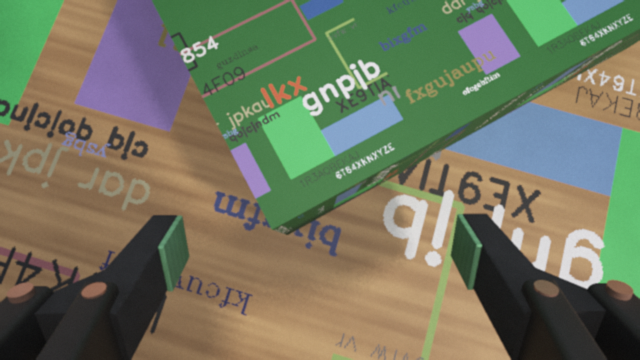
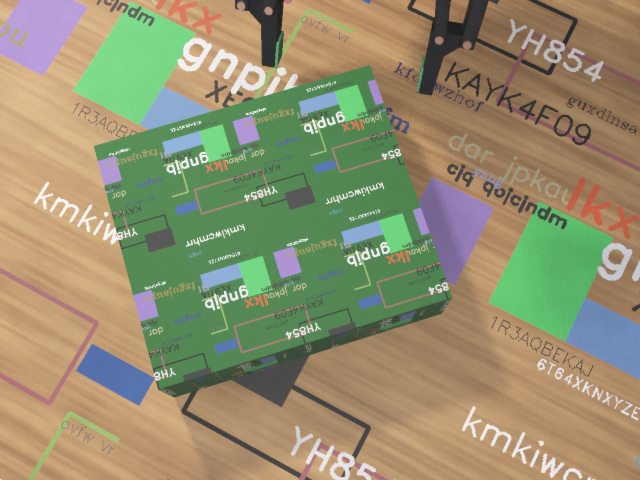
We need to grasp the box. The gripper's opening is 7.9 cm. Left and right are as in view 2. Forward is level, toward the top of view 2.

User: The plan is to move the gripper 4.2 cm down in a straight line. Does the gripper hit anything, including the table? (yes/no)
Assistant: yes
